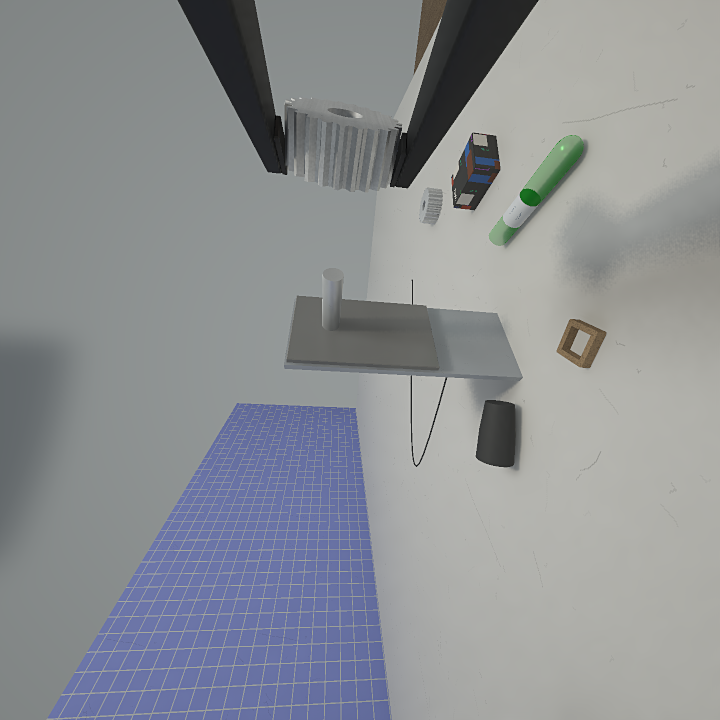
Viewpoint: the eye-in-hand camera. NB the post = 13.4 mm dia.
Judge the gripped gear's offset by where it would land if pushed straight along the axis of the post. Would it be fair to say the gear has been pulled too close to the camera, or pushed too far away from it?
pulled

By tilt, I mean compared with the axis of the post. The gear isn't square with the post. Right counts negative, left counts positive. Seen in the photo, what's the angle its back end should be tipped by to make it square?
3°

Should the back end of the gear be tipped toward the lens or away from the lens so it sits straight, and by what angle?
Toward the lens, 5°

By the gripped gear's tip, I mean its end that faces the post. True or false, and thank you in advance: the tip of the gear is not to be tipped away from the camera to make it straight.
False
